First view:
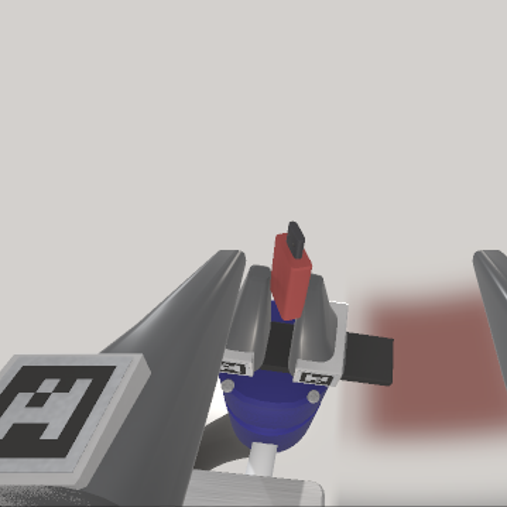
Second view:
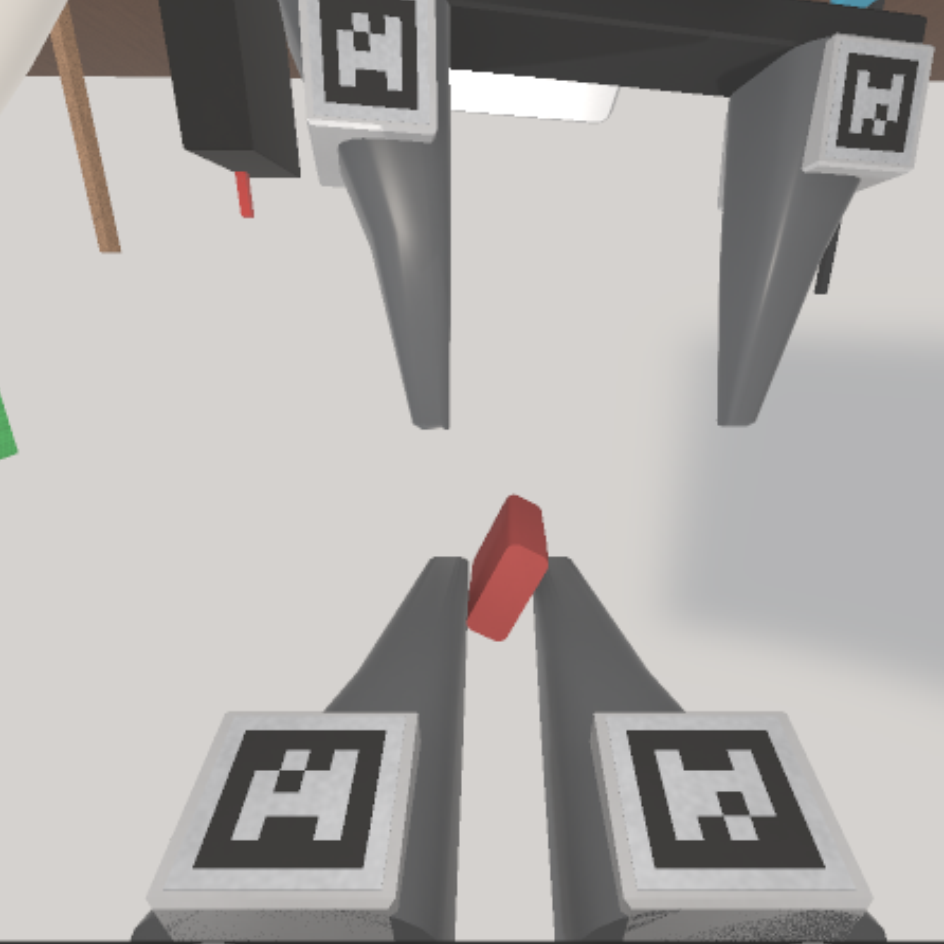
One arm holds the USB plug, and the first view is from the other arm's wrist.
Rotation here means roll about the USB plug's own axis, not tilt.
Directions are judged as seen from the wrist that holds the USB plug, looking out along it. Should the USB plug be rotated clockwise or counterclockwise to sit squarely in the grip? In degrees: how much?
26.8° counterclockwise
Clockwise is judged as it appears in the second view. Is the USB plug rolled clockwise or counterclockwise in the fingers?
Clockwise
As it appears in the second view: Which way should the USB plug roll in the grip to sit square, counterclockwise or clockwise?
Counterclockwise
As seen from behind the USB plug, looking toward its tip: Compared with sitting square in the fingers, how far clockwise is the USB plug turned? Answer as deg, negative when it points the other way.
26.8
